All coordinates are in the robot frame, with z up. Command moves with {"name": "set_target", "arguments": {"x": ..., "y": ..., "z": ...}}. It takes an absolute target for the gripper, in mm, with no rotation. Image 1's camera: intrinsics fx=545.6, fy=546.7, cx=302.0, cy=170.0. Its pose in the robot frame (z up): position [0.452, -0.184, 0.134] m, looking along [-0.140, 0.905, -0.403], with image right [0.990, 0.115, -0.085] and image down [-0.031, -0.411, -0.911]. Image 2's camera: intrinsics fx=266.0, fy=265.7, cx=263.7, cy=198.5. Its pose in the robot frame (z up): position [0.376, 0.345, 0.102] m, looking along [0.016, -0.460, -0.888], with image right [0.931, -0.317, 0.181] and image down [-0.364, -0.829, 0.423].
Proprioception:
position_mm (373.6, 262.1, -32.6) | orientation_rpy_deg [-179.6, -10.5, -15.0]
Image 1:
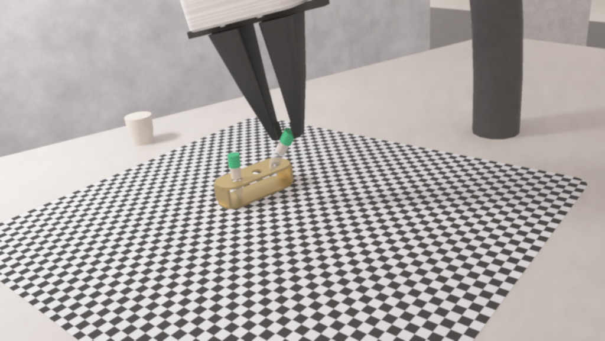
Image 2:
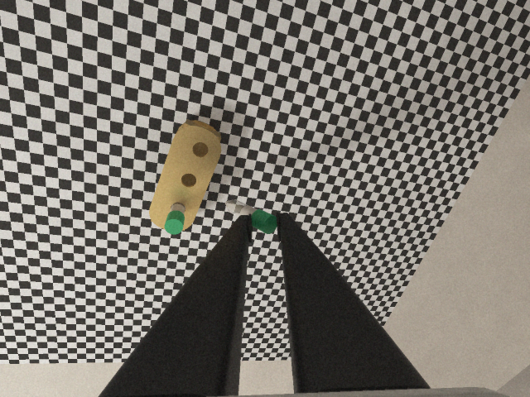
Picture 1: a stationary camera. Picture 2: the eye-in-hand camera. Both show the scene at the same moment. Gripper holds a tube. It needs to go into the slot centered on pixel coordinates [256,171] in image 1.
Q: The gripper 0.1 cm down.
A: {"name": "set_target", "arguments": {"x": 373.6, "y": 262.1, "z": -33.6}}
